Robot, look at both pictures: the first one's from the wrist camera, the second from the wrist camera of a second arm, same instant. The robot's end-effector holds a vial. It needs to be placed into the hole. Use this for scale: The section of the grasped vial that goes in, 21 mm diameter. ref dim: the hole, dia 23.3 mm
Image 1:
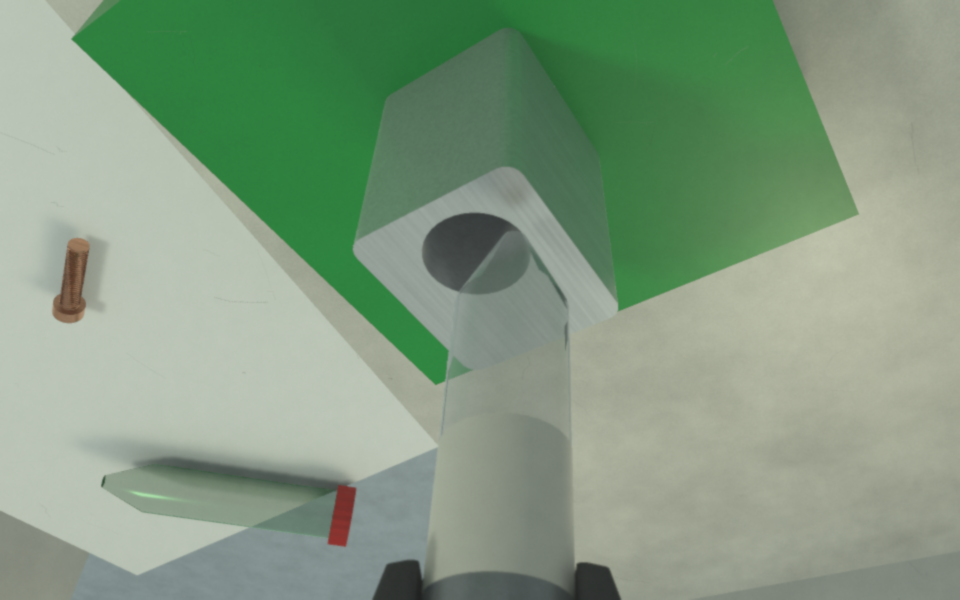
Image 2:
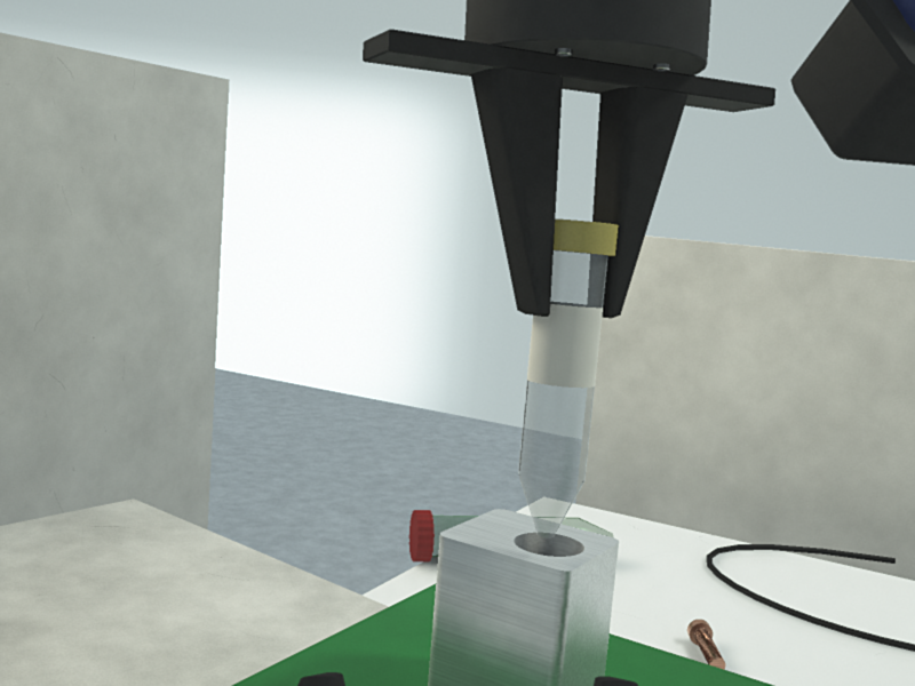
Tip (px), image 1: (514, 240)
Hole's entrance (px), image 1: (476, 255)
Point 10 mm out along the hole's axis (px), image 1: (474, 287)
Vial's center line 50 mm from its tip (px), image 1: (504, 458)
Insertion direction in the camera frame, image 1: [0.02, -0.70, 0.71]
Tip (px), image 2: (545, 535)
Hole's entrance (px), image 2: (549, 544)
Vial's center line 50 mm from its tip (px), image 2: (561, 378)
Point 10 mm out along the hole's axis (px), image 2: (551, 514)
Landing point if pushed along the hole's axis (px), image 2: (543, 556)
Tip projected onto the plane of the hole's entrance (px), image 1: (514, 218)

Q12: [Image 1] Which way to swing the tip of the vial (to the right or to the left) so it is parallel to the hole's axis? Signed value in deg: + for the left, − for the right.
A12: 2

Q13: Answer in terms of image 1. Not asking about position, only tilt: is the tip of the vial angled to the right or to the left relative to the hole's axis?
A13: Right

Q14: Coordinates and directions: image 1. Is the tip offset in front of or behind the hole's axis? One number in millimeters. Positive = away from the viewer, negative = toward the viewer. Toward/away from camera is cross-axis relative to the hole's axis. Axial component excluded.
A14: -10

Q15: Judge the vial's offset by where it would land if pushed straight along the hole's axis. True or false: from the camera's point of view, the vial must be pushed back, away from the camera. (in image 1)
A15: True

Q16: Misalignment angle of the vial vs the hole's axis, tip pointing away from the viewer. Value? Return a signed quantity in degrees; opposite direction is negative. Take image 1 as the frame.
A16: -2
